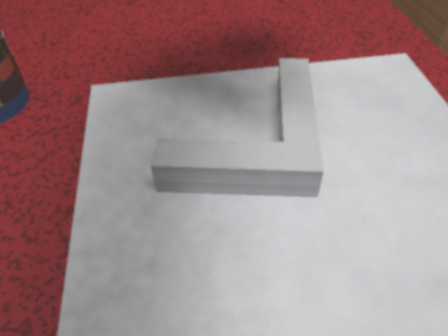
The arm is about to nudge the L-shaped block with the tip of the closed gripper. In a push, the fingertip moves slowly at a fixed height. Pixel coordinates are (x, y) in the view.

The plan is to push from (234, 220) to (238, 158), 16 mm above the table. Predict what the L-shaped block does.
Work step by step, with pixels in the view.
In the view, it goes mostly up.
The center of mass is at (267, 138).
The push's line passes left of the center of mass.
Pushing up, left of the center of mass, turns it clockwise.
Answer: It slides, and turns clockwise by about 10° (seen from above).
